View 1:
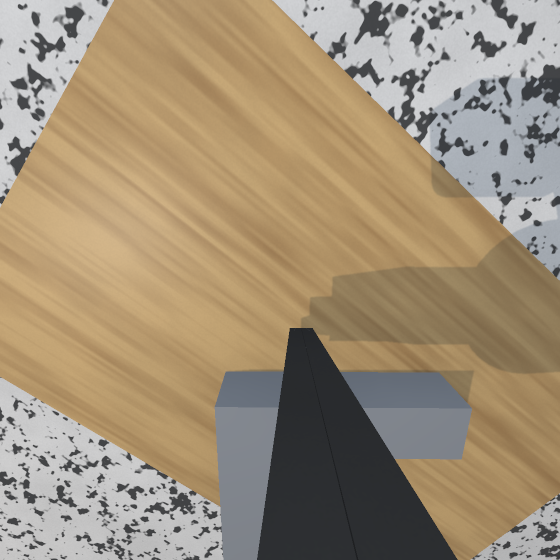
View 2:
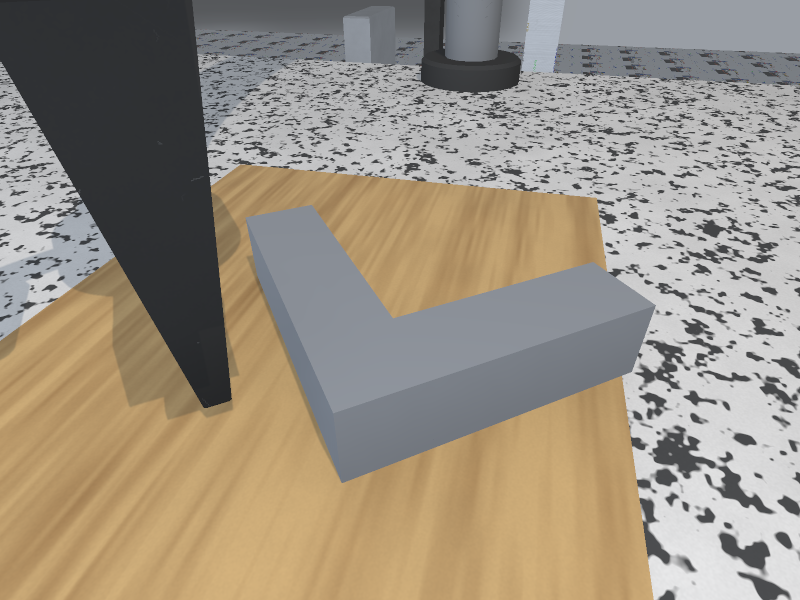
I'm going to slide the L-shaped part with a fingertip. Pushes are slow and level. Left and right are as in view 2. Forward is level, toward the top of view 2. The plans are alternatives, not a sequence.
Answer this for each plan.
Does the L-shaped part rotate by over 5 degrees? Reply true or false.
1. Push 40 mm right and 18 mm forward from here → false
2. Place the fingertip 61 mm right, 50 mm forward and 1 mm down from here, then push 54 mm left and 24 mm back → true
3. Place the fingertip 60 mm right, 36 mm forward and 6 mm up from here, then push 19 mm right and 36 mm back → true
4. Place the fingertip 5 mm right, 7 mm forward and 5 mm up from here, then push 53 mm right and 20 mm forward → false
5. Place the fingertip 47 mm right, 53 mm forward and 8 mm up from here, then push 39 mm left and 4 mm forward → true
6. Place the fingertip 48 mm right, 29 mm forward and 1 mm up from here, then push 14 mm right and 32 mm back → false
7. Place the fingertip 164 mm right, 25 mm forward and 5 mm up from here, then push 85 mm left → false
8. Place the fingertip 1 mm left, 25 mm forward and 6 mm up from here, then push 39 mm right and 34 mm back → true
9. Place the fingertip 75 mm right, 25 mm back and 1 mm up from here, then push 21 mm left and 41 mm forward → false
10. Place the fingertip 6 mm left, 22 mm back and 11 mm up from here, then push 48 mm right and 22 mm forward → true
